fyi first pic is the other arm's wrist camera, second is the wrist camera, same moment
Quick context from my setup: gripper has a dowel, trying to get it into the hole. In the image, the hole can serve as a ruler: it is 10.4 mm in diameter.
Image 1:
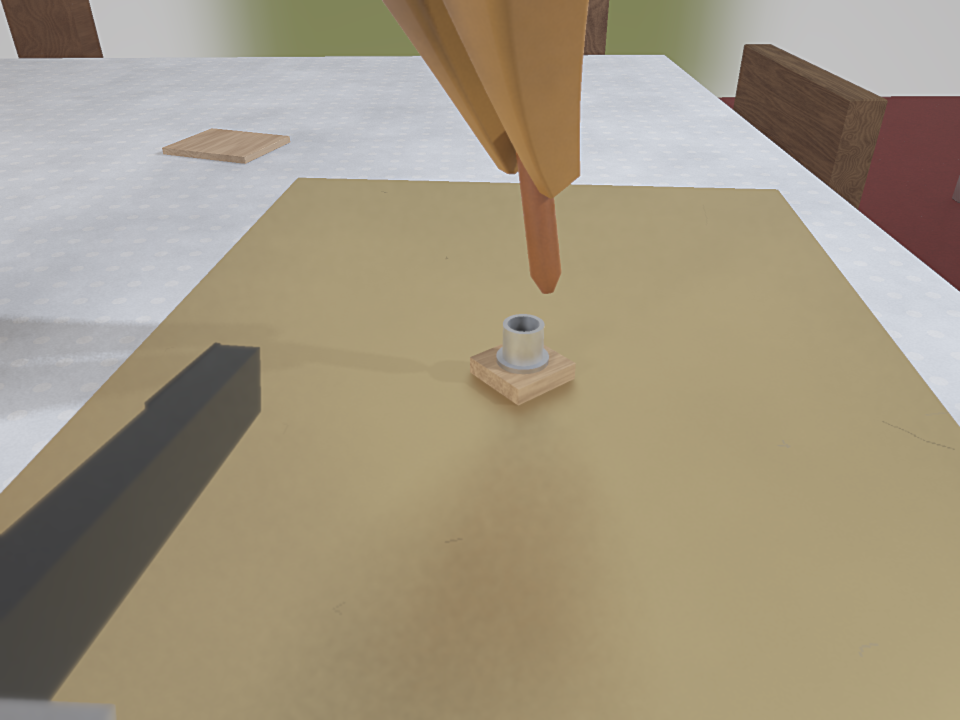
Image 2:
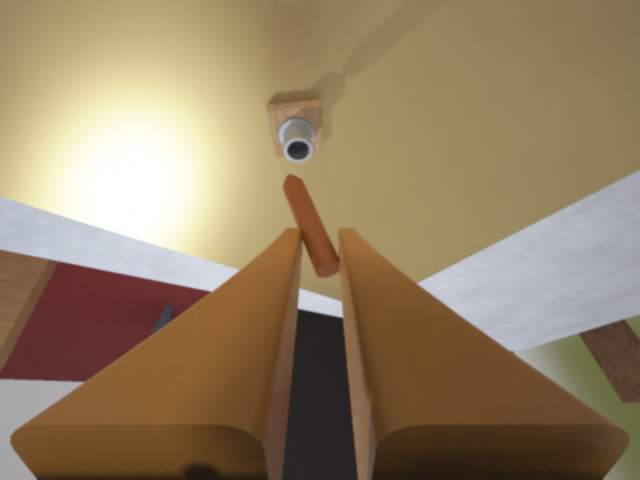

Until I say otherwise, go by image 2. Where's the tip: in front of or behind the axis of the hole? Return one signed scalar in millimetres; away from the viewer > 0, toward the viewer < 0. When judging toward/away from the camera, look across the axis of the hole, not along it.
5.6

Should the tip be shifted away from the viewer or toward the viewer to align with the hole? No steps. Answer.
Toward

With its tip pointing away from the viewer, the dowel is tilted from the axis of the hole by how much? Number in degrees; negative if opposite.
0

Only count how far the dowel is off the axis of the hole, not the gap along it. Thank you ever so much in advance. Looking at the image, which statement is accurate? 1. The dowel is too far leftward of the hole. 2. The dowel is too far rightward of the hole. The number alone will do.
1

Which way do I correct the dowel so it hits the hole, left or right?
right

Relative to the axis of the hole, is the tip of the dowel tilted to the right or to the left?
Left
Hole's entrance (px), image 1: [523, 323]
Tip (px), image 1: [547, 292]
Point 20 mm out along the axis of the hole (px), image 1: [525, 267]
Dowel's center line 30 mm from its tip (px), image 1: [537, 196]
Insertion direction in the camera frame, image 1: [0.00, 0.85, 0.53]
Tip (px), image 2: [289, 177]
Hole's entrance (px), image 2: [298, 150]
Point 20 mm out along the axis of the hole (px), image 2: [300, 179]
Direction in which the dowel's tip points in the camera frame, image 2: [-0.33, -0.76, 0.57]
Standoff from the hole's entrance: 11.8 mm
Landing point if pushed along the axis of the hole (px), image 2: [288, 161]
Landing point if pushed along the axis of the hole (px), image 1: [546, 324]
